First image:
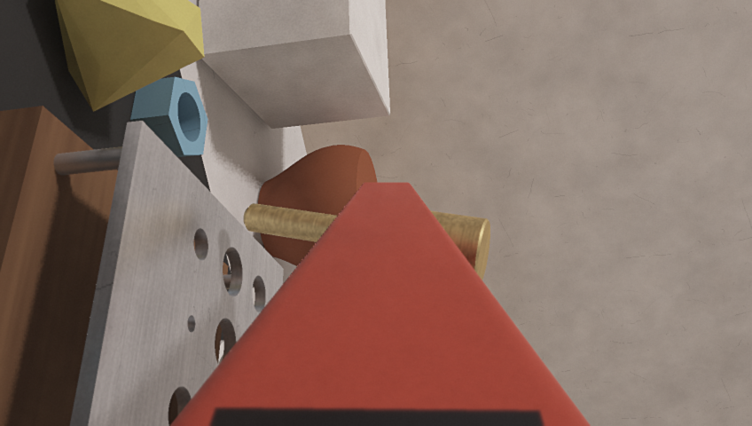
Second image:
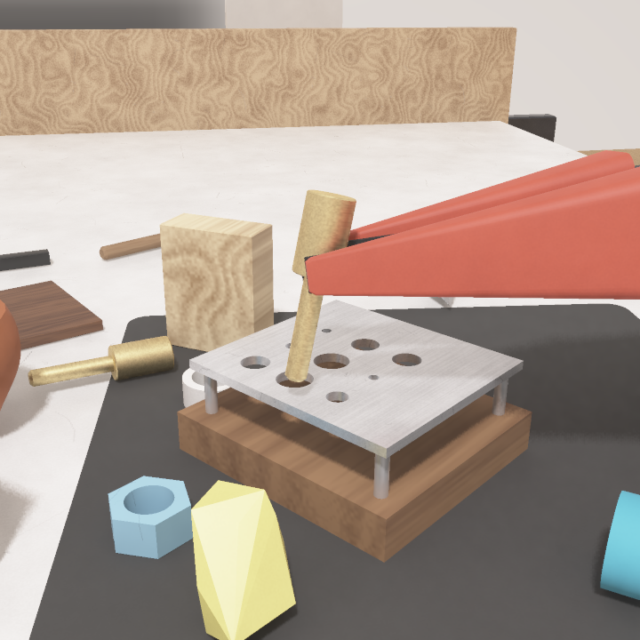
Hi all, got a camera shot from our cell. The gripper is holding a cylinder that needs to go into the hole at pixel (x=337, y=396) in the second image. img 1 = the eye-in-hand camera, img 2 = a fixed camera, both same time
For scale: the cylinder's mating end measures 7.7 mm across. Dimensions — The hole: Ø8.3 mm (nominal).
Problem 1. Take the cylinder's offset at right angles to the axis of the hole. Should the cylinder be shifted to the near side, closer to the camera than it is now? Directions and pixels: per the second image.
No
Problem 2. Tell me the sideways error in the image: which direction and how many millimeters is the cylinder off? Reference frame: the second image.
Left, 15 mm
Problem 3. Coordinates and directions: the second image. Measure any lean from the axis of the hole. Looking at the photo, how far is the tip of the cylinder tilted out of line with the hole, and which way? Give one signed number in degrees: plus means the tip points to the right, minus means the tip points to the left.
-10.8°
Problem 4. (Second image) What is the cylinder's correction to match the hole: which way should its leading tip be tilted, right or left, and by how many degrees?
Right, 10.8 degrees
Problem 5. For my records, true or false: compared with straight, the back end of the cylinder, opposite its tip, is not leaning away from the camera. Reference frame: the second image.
False
